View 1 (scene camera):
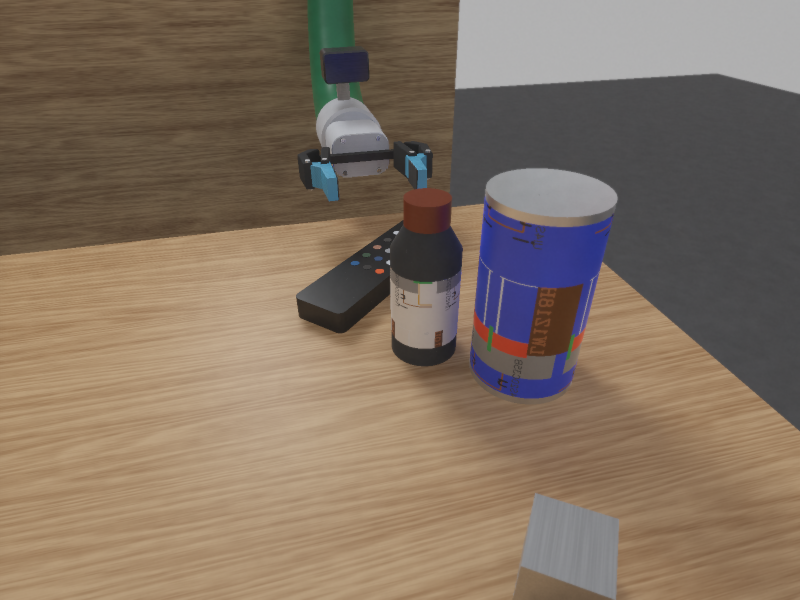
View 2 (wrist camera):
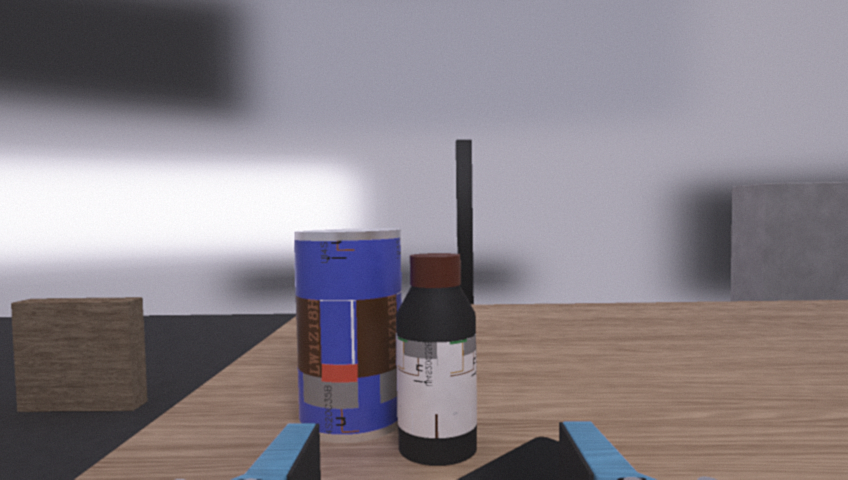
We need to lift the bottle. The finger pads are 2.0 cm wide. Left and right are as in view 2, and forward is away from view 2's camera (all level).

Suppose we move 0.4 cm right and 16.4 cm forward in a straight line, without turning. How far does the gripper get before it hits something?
About 14.8 cm
